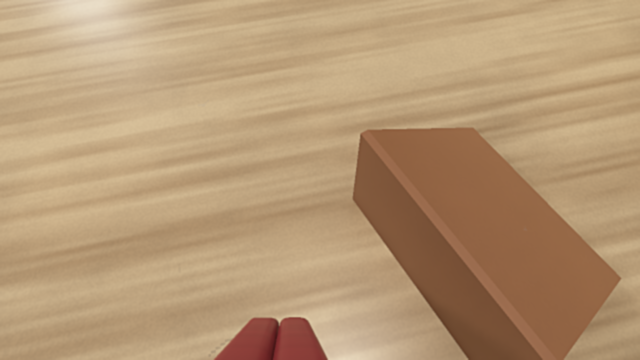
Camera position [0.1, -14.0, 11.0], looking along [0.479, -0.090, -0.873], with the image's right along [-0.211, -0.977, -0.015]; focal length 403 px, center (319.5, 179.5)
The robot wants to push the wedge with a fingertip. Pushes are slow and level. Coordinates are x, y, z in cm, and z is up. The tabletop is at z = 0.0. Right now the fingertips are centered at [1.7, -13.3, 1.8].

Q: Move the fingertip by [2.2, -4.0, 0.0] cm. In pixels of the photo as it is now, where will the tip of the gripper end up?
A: [424, 206]

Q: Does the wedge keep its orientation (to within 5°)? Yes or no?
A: No
